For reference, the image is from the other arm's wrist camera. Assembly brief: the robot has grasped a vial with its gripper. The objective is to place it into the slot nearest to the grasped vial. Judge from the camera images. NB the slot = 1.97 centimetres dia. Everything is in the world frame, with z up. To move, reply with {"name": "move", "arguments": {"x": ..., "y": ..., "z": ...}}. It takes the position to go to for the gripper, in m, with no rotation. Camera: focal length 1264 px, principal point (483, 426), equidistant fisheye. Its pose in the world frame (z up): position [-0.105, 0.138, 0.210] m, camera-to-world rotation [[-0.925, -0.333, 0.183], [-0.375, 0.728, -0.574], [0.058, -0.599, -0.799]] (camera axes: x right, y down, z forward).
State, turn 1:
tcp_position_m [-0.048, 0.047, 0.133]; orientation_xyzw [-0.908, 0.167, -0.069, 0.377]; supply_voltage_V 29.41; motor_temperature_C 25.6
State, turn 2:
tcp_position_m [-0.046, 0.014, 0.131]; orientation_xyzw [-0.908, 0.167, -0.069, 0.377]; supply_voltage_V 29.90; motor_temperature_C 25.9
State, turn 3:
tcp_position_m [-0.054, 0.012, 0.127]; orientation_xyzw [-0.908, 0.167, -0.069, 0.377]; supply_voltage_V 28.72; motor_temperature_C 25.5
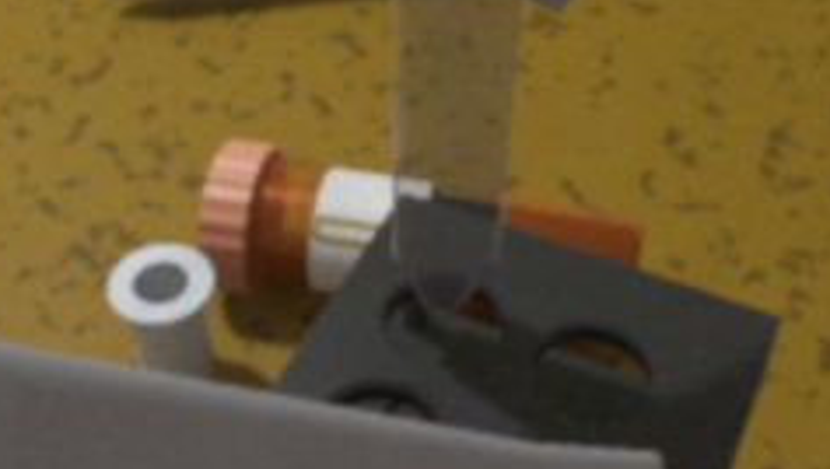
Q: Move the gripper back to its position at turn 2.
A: {"name": "move", "arguments": {"x": -0.046, "y": 0.014, "z": 0.131}}
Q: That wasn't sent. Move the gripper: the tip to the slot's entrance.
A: {"name": "move", "arguments": {"x": -0.054, "y": 0.011, "z": 0.125}}
